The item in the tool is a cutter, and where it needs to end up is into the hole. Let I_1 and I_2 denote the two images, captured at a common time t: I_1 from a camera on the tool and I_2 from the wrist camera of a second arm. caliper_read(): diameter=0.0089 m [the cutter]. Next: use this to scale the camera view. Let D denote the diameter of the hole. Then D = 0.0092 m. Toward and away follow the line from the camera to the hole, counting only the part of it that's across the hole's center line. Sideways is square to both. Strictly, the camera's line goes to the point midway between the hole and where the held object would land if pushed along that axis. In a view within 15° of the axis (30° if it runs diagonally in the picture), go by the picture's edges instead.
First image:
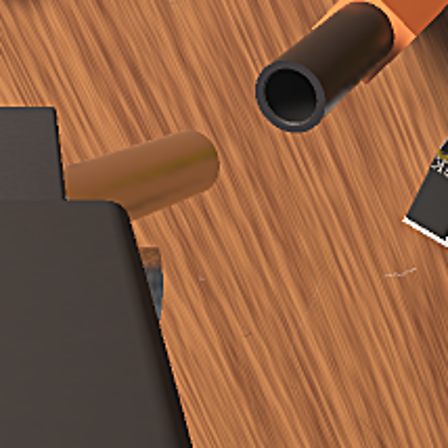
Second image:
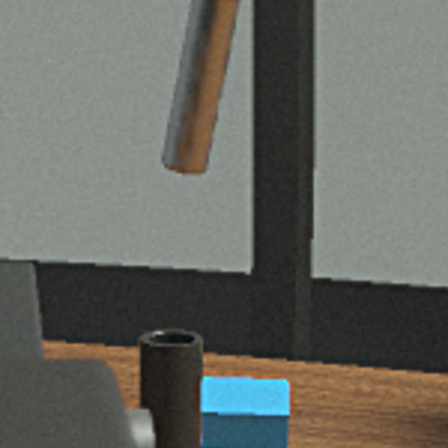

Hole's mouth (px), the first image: [289, 97]
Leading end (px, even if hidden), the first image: [194, 161]
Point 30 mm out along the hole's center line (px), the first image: [205, 170]
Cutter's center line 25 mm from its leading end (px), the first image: [89, 198]
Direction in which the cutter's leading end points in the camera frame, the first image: [0.64, -0.23, 0.73]
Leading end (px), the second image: [183, 169]
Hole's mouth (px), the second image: [171, 338]
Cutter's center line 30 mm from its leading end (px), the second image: [213, 14]
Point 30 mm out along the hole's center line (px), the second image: [171, 186]
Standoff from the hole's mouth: 33.6 mm
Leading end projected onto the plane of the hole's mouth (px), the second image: [182, 341]
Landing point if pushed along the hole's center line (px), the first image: [291, 79]
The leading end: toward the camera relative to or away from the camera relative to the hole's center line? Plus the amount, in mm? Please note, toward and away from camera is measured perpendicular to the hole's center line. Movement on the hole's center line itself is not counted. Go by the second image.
Toward, 2.1 mm
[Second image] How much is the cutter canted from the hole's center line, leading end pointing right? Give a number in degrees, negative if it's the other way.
-11
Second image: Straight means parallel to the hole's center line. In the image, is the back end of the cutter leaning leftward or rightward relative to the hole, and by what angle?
Rightward, 11°
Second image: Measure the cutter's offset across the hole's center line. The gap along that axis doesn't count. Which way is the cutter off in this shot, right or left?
It's off to the right.
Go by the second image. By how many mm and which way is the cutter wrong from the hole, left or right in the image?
2.2 mm right
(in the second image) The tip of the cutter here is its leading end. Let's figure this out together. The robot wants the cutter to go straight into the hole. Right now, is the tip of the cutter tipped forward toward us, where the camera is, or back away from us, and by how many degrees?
Back away from us, 7 degrees.
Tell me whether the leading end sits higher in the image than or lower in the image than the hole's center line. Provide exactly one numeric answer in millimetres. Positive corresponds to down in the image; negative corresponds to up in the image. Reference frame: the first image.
-2.0
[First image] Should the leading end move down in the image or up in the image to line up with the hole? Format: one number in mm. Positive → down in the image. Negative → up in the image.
+2.0
